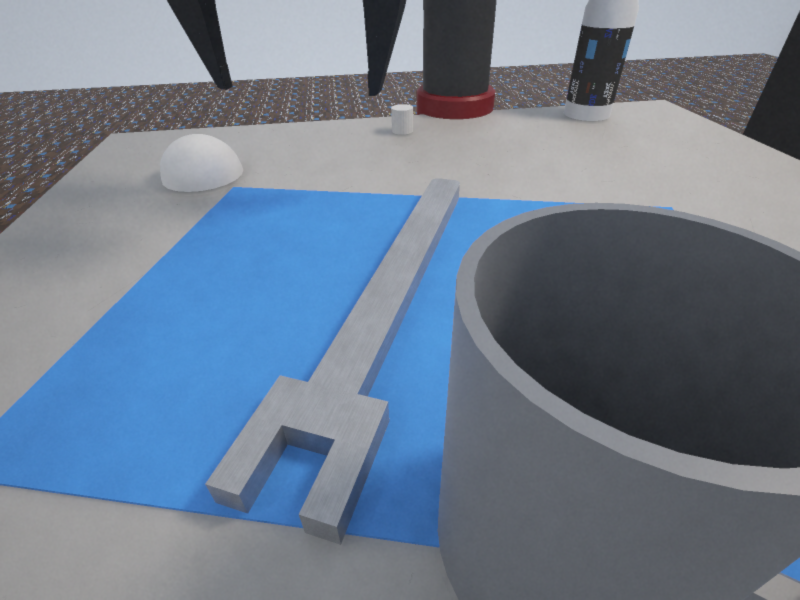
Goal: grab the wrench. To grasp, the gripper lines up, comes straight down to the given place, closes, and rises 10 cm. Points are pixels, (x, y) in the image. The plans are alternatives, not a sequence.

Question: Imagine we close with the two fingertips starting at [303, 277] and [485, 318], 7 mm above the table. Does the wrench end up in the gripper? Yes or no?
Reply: Yes

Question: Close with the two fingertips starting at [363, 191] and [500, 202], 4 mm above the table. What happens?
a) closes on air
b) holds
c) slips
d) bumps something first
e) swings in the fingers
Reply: e

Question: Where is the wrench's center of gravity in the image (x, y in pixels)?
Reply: [386, 298]

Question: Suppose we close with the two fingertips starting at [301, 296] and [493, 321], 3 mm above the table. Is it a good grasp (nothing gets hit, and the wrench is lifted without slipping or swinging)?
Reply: Yes.

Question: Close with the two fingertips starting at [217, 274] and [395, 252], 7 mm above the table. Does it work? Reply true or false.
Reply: false

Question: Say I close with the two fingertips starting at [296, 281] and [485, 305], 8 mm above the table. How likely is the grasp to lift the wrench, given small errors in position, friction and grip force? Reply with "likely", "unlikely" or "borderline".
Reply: likely

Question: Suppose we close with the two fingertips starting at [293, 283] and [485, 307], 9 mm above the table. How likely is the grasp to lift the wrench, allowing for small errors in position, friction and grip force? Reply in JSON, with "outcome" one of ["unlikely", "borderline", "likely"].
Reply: {"outcome": "likely"}

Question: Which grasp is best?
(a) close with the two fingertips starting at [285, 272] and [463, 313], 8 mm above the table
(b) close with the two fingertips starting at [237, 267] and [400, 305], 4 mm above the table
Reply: (a)

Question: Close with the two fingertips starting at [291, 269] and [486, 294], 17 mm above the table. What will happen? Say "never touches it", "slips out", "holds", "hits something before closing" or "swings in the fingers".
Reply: never touches it

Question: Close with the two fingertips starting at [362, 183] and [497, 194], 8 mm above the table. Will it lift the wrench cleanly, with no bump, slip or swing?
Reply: No
